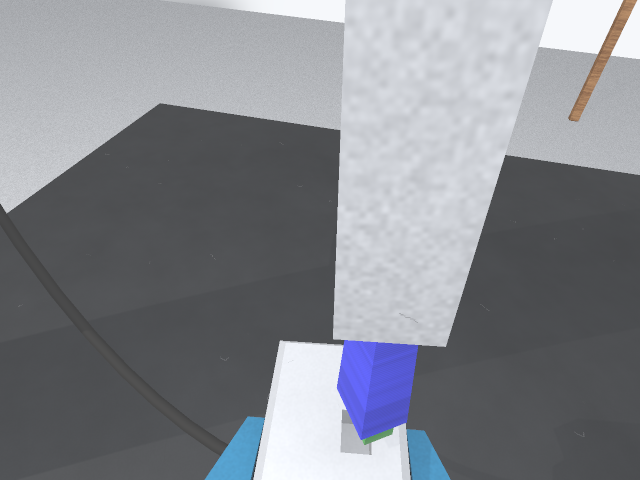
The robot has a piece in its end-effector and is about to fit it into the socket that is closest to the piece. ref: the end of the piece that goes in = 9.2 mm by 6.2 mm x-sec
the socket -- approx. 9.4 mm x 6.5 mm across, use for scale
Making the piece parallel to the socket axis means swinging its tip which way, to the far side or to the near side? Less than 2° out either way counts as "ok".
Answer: ok
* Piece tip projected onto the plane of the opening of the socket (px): (366, 431)
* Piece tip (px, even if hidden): (368, 420)
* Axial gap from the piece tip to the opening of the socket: 4.9 mm
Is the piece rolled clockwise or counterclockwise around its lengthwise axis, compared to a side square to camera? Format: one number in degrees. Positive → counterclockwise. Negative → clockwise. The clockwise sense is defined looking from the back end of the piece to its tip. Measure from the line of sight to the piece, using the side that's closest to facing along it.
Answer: 35
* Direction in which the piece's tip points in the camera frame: [-0.01, 0.79, 0.61]
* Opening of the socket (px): (356, 431)
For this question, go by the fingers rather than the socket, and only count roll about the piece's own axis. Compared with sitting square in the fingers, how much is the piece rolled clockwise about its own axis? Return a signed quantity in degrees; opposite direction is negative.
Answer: -26
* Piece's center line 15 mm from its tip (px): (374, 378)
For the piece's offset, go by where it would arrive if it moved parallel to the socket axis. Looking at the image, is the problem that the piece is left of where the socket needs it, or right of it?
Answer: It's right of it.
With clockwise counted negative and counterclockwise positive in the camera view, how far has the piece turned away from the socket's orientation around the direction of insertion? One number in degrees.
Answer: +26°
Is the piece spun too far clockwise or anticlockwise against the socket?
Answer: anticlockwise
